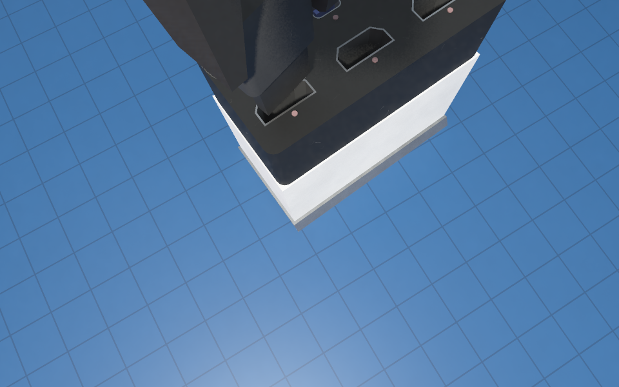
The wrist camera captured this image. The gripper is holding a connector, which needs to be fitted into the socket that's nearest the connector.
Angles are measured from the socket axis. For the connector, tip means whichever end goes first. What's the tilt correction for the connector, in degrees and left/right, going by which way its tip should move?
2° left

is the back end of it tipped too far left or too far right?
left

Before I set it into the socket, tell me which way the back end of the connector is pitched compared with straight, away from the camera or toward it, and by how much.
Toward the camera by 5°

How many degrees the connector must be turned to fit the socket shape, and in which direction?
12° clockwise

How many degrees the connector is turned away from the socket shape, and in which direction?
12° counterclockwise

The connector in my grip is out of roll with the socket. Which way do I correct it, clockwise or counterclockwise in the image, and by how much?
Clockwise, by 12°.
